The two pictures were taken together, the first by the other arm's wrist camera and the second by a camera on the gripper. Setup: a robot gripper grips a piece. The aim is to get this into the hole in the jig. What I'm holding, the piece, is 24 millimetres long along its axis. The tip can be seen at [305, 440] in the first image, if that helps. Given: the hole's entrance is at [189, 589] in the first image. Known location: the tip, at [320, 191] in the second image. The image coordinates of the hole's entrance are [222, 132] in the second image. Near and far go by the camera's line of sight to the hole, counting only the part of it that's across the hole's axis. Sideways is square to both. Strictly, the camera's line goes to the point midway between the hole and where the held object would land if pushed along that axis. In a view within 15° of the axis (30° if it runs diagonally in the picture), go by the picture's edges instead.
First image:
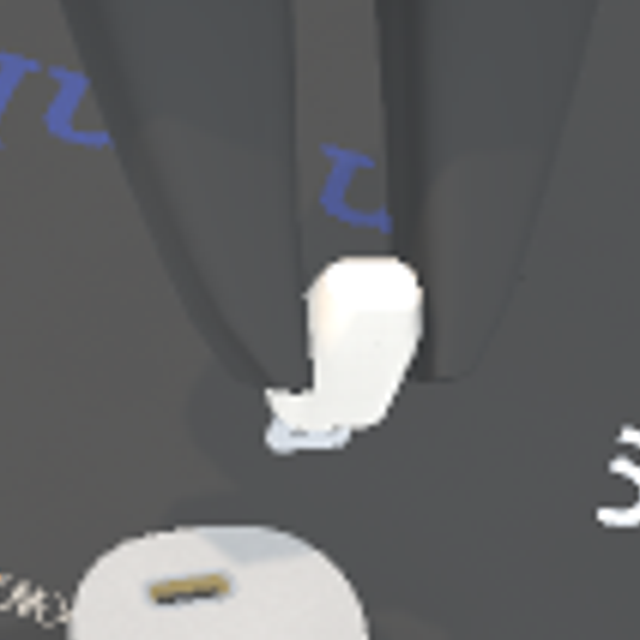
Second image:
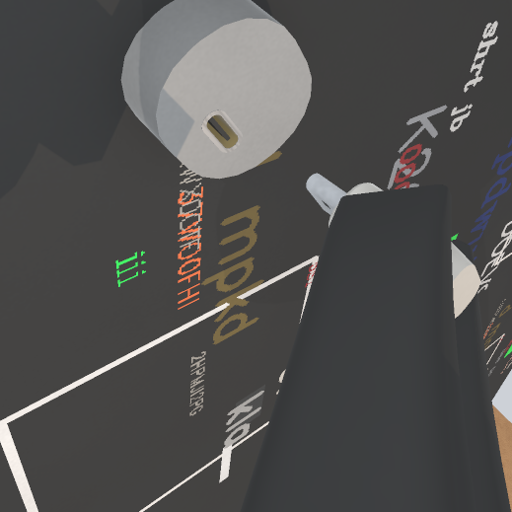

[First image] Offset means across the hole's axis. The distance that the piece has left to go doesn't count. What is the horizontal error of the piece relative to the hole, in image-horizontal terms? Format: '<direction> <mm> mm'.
right 9 mm
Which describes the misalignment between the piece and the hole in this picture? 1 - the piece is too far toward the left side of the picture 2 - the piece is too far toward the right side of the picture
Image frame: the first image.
2
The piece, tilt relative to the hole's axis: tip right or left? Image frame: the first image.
Left
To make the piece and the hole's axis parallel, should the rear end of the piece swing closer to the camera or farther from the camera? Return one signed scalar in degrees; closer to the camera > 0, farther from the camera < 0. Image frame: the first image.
-3
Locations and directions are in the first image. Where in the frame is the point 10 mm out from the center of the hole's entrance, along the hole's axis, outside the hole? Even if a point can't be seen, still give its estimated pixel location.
[200, 528]
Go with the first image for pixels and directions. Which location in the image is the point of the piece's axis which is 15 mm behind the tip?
[346, 346]
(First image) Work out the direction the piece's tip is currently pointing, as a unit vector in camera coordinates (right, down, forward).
[-0.17, 0.63, 0.76]
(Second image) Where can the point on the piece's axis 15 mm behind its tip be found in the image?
[403, 251]
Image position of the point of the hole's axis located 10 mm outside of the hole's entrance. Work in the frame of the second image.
[260, 168]
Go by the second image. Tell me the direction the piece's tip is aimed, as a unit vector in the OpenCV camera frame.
[-0.74, -0.49, 0.46]
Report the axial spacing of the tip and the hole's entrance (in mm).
25
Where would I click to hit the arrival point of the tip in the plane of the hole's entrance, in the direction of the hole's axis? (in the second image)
[212, 91]
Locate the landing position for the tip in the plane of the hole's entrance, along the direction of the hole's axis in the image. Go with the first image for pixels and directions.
[272, 598]
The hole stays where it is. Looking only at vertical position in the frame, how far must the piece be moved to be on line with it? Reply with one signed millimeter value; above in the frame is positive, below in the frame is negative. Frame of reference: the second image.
-3 mm
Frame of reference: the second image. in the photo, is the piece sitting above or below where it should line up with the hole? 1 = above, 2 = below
1
